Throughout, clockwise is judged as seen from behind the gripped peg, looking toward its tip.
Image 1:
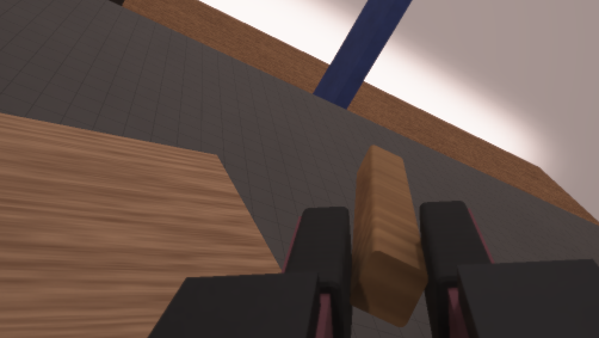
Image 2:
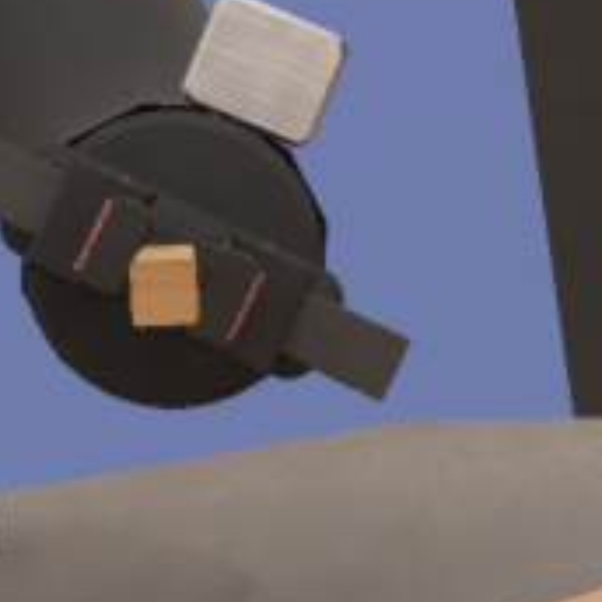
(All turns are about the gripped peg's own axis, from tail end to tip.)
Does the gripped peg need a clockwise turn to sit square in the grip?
No
